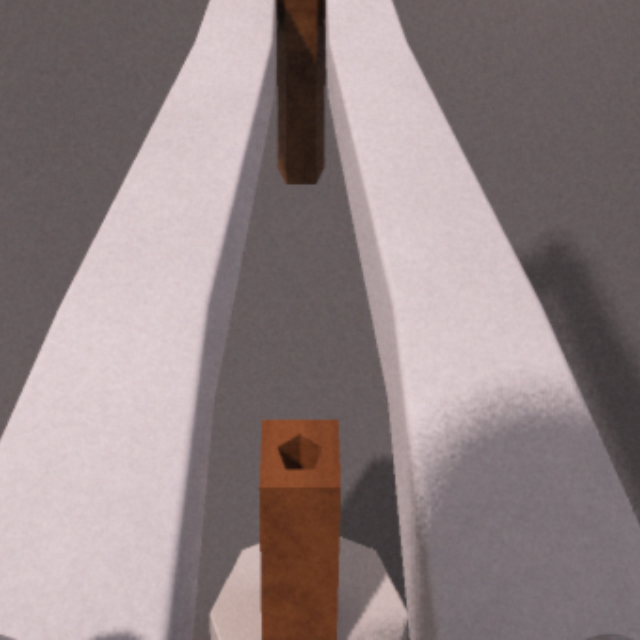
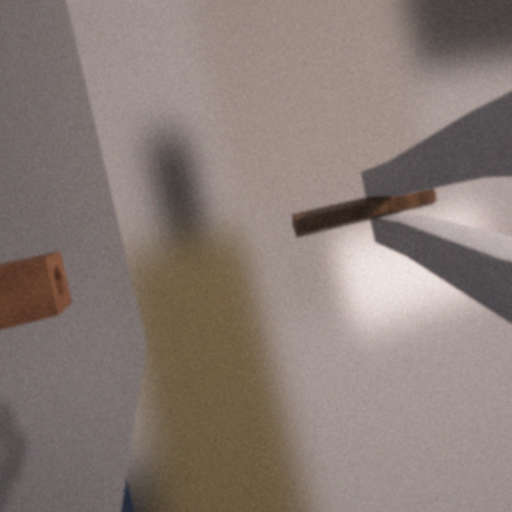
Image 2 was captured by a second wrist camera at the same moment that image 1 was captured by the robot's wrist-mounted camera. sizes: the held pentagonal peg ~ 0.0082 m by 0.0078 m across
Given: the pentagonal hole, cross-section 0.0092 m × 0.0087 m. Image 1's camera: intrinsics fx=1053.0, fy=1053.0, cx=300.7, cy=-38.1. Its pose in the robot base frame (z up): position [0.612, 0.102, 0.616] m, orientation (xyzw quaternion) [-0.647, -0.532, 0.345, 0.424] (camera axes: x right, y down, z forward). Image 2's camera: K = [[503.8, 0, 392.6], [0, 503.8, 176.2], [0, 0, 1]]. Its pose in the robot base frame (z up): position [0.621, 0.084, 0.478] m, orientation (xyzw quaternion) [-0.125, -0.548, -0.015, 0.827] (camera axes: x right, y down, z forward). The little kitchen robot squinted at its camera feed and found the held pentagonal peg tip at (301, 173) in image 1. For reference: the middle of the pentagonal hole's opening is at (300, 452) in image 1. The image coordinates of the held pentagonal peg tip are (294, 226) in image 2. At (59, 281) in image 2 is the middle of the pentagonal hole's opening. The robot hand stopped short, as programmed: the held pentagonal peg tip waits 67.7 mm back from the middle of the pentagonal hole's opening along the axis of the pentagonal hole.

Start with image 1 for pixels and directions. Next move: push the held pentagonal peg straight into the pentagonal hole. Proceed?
Yes. It's lined up and straight, so guide it straight in.
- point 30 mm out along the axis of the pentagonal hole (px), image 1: (300, 338)
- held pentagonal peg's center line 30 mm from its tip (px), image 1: (301, 21)
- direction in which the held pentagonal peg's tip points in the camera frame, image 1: [0.00, 0.92, 0.40]
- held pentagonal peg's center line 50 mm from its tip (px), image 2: (427, 194)
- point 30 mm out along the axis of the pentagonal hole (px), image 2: (173, 255)
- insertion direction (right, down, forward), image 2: [-0.91, 0.19, -0.37]
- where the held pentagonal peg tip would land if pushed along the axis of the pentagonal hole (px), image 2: (59, 280)
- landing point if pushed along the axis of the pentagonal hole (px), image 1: (299, 452)
